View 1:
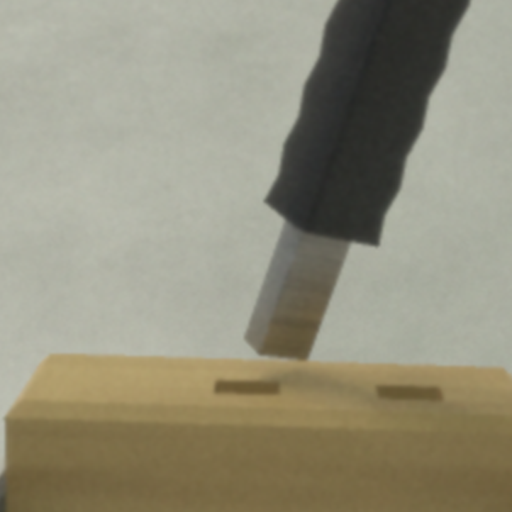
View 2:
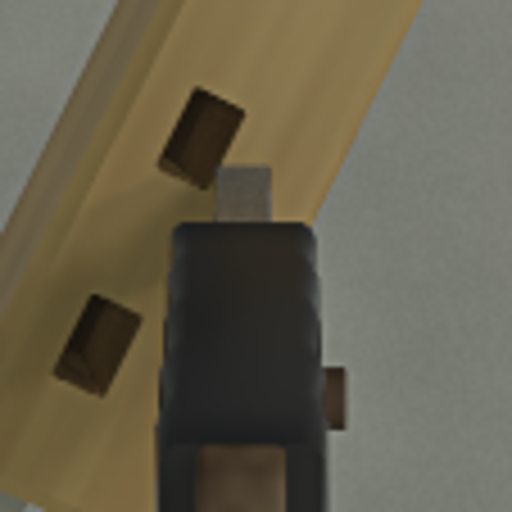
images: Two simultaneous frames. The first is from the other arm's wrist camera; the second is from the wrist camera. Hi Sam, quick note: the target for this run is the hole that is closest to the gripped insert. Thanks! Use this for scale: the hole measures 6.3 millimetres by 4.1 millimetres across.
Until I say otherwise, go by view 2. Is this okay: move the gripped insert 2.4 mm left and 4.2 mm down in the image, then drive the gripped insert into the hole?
No. That move goes the wrong way. Swing the gripped insert's tail end 10.2° right and 13.8° up in the image, pivoting on its tip. Twist it 28.0° clockwise, as seen from its tail end. Move the gripped insert 2.4 mm left and 4.2 mm up in the image. Then guide it straight in.
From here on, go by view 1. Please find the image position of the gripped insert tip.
(275,350)
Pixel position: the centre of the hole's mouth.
(247,387)
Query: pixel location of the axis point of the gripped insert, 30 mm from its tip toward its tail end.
(378,62)
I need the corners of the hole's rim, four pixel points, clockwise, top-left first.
(215,379), (279,381), (279,395), (213,393)
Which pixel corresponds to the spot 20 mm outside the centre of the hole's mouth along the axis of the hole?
(252,182)
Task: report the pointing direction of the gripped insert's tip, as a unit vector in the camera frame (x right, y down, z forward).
[-0.32, 0.91, 0.25]
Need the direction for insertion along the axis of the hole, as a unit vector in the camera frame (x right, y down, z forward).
[-0.03, 0.98, 0.21]
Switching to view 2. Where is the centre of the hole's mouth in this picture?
(201,139)
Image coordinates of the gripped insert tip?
(243,204)
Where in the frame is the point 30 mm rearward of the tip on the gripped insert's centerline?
(241,420)
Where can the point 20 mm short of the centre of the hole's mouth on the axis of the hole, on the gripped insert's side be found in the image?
(255,183)
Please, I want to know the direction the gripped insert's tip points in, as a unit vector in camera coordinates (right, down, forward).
[-0.02, -0.28, 0.96]
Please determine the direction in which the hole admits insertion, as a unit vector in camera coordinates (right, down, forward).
[-0.20, -0.04, 0.98]
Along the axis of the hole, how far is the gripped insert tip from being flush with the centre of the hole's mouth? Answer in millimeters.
2.5 mm
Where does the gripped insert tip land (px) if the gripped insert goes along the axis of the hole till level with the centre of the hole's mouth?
(236,198)
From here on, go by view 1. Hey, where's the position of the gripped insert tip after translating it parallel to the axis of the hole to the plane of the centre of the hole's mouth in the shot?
(274,374)
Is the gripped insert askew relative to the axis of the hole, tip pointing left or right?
Left
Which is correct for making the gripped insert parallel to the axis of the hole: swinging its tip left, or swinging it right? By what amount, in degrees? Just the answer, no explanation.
Right, 17.0°
